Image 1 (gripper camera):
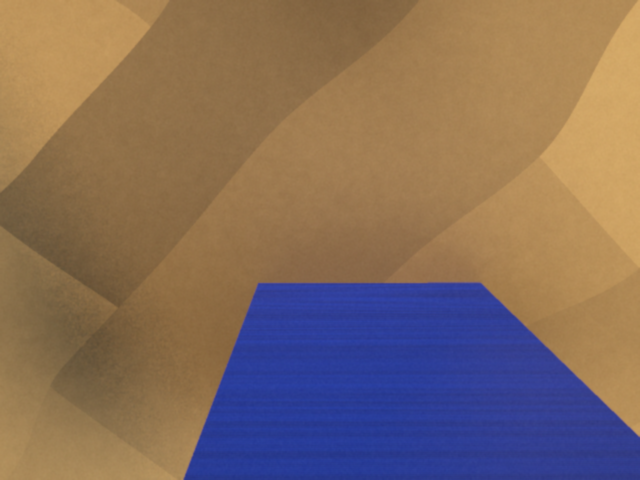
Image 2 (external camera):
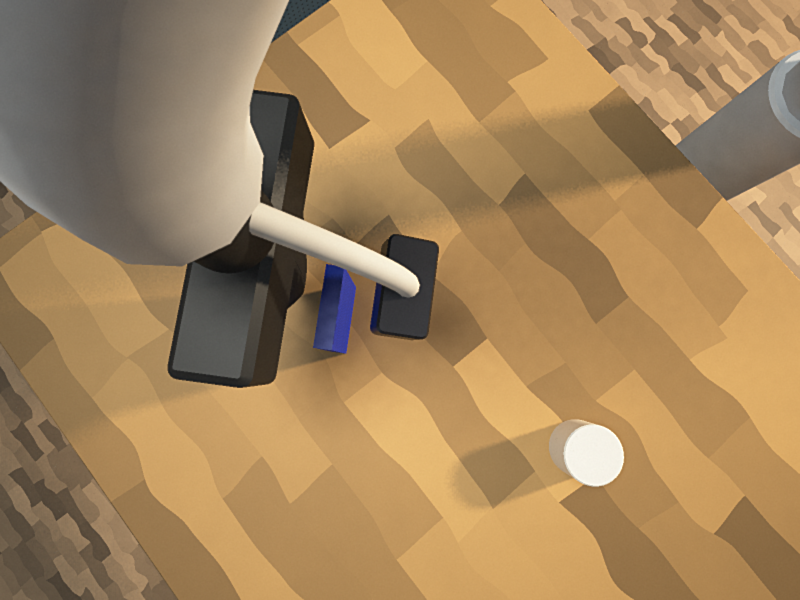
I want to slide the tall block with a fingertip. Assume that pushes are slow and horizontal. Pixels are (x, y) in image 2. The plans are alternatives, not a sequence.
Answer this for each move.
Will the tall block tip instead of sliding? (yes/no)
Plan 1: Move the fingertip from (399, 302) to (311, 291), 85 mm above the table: yes
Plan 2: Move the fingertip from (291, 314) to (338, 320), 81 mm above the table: yes
